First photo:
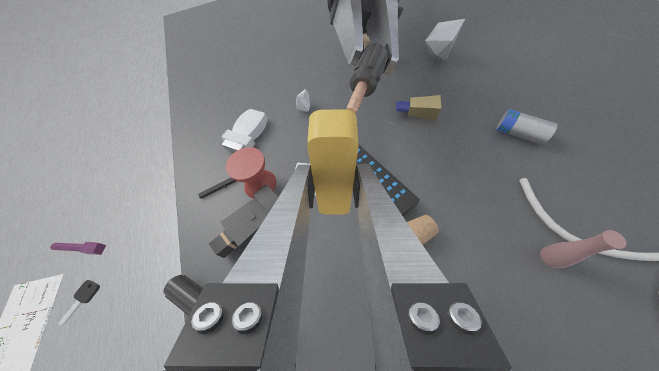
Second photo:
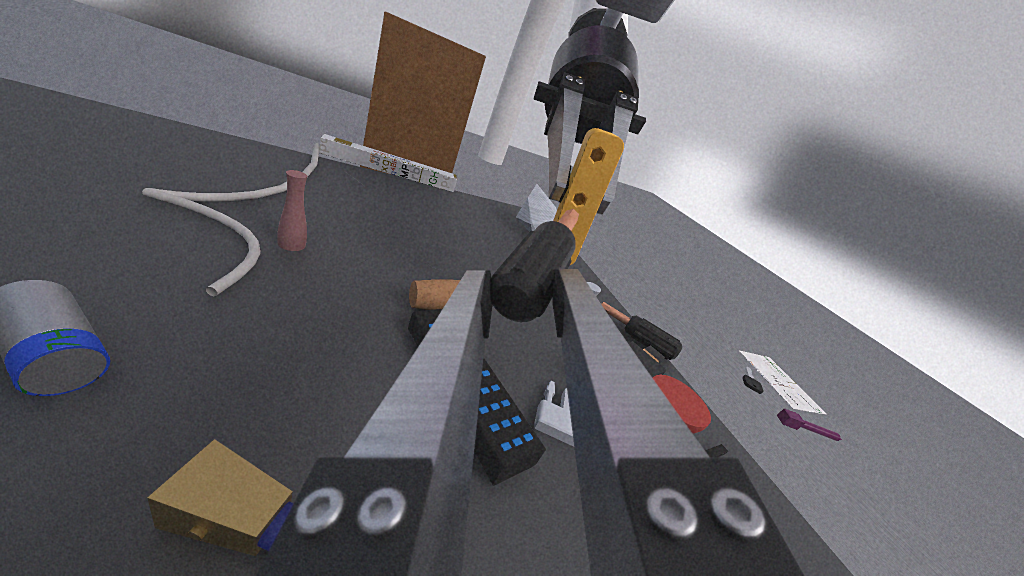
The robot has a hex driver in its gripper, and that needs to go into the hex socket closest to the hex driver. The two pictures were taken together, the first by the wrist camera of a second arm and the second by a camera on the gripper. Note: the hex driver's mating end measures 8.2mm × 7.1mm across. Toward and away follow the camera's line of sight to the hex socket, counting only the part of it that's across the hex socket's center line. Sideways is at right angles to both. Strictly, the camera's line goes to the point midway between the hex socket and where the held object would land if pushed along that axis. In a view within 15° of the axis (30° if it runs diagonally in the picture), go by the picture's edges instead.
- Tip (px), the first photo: [351, 111]
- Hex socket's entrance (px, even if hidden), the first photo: [338, 161]
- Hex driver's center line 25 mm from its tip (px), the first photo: [359, 91]
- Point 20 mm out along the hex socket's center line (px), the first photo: [337, 135]
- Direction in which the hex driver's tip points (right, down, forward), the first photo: [-0.31, 0.76, -0.57]
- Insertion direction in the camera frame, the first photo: [-0.01, 0.88, -0.47]
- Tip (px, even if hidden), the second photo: [572, 215]
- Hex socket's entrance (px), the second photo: [579, 199]
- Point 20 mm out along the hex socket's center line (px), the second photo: [583, 209]
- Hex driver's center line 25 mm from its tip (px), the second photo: [559, 233]
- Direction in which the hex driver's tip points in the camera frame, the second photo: [0.37, -0.51, 0.78]
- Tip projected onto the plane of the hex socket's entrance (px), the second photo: [566, 195]
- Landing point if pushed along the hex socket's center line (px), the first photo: [353, 161]

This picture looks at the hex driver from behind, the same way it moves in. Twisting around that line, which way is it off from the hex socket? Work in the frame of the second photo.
Counterclockwise.

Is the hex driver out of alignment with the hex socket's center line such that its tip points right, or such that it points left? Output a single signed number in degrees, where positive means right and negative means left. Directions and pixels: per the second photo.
+19

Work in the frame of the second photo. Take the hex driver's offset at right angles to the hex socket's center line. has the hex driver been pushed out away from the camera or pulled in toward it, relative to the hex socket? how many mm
pulled in toward the camera, 6.1 mm

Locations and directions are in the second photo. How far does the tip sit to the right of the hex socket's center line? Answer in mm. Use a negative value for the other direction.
-6.9

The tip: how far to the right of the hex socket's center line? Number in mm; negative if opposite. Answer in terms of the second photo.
-6.9
